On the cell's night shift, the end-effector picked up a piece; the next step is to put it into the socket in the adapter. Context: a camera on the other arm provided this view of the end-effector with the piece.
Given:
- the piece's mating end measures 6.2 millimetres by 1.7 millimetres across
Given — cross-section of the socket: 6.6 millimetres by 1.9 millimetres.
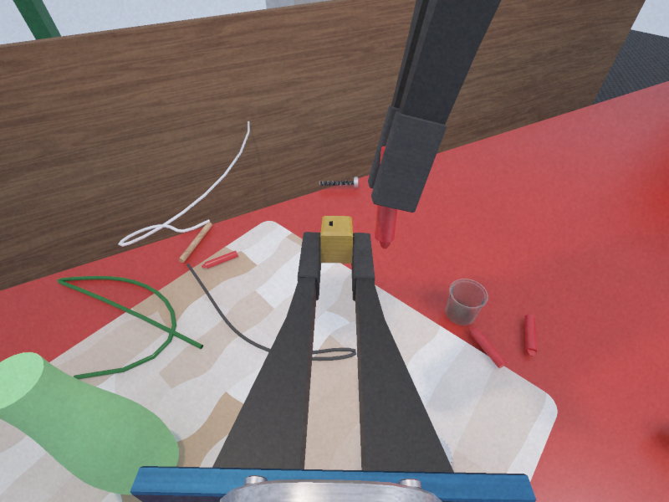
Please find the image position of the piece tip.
[383, 247]
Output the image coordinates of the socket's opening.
[330, 223]
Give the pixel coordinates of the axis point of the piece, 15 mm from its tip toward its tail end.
[386, 214]
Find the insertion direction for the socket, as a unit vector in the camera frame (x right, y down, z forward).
[-0.01, 0.87, 0.49]
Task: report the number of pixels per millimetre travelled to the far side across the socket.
0.9
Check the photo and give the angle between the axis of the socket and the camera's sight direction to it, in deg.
65°
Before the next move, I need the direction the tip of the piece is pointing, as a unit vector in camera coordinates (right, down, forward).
[-0.01, 0.87, 0.49]
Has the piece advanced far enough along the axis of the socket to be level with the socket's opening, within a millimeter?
Yes
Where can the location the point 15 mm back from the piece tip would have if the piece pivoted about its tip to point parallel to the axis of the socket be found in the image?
[386, 214]
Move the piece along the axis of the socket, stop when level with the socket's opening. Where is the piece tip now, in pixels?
[383, 247]
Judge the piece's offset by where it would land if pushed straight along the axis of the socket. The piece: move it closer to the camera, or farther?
Farther
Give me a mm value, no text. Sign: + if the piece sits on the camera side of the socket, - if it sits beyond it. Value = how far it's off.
22.1
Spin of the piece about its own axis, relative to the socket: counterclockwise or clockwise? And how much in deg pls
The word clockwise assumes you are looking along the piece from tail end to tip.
Hard to tell from this view: probably between 21° counterclockwise and 53° counterclockwise. I'd look again from closer, or from another side.
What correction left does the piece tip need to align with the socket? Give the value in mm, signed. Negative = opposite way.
+24.0
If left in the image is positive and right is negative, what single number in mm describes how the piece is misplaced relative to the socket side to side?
-24.0 mm
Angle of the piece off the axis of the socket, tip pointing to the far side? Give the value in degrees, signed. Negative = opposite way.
0
